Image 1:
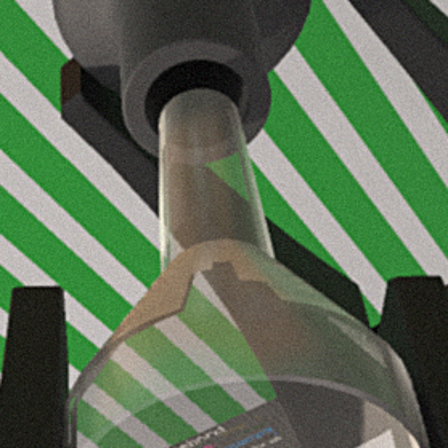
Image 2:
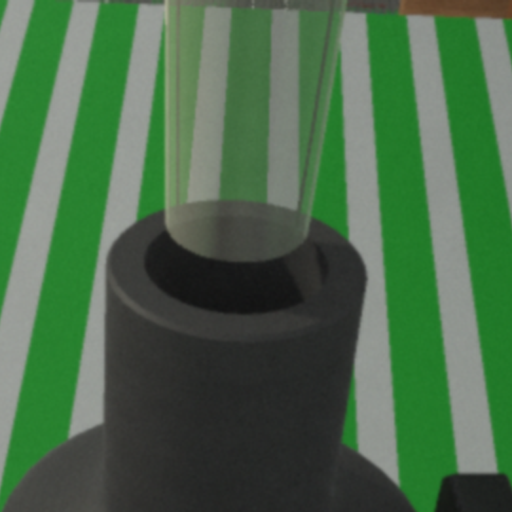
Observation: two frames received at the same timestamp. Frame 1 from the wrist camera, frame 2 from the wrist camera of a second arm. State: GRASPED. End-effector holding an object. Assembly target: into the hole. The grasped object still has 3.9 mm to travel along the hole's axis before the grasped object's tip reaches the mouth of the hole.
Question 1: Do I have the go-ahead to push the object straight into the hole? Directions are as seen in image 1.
Yes. It's lined up and straight, so push it straight in.

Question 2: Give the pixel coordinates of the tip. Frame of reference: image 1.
[199, 123]

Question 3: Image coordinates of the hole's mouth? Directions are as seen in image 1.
[197, 105]

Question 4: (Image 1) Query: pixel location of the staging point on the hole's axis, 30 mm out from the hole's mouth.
[214, 236]

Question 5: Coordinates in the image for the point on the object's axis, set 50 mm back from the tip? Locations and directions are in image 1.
[231, 376]

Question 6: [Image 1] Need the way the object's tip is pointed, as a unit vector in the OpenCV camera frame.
[-0.03, -0.66, 0.75]

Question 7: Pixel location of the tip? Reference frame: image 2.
[236, 224]

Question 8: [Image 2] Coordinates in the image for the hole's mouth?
[236, 262]

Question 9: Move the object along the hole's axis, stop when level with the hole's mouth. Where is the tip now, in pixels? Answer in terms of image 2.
[233, 265]

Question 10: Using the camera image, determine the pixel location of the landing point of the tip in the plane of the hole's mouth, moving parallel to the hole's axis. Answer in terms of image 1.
[197, 108]
